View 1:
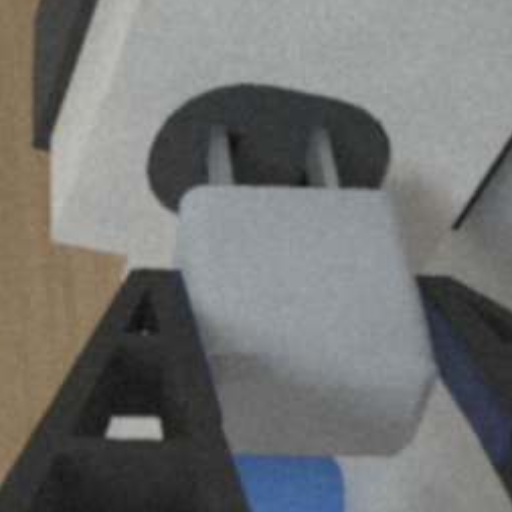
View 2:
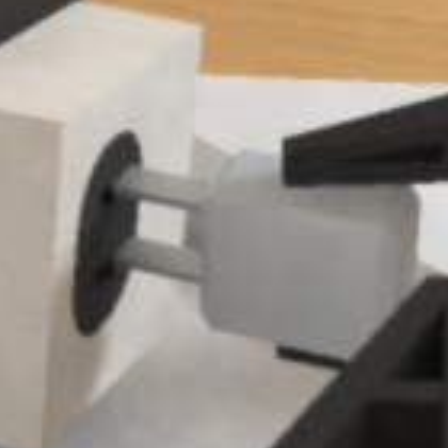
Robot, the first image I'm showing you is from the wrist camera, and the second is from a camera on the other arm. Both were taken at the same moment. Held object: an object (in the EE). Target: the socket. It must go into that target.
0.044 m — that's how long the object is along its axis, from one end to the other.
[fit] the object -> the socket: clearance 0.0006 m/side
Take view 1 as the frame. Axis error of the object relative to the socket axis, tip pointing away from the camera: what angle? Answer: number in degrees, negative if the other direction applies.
0
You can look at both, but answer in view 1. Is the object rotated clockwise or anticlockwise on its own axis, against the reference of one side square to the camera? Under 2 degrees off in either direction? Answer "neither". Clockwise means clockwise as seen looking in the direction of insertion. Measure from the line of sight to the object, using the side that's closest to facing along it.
clockwise
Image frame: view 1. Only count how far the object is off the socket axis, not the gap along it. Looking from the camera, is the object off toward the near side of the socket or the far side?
Near side
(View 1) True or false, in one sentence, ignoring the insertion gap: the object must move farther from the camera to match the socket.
True, it must move farther from the camera.
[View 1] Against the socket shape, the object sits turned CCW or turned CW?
CCW
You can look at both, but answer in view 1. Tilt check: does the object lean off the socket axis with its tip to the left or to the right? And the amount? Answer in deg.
0 degrees
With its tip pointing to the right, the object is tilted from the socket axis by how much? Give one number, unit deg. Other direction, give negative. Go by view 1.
0
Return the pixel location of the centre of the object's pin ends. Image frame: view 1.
[265, 142]
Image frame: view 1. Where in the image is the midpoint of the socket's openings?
[268, 165]
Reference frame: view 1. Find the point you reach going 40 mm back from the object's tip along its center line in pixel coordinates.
[306, 387]
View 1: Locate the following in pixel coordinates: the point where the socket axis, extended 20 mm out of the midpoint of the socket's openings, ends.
[286, 277]
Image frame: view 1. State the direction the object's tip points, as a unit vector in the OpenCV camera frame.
[0.01, -0.71, 0.70]
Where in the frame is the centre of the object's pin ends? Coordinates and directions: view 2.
[119, 215]
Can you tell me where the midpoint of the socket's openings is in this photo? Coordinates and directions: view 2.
[108, 233]
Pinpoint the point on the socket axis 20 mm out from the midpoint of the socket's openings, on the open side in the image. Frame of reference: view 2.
[236, 262]
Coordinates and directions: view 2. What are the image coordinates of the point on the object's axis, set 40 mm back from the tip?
[376, 270]
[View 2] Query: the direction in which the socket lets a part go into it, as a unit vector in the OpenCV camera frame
[-0.96, -0.21, 0.18]
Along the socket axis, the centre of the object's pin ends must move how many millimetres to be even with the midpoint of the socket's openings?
0 mm
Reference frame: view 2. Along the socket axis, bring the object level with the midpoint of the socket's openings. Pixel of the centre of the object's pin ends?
[118, 214]
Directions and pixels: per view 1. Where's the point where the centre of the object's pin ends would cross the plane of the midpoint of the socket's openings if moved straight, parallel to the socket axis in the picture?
[265, 141]
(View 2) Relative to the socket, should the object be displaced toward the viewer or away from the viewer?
Toward the viewer
